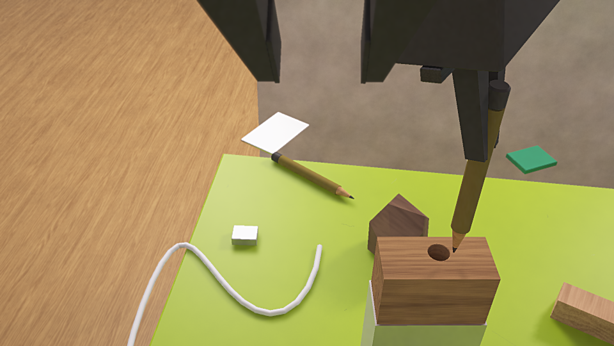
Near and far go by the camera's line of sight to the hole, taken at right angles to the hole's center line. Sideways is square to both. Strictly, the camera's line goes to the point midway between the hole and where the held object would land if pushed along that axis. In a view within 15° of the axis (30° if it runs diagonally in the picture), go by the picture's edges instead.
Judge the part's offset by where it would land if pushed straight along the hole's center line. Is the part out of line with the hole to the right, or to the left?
right
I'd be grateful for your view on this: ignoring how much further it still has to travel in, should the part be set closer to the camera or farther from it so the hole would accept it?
farther
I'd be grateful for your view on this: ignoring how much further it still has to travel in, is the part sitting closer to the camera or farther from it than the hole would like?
closer
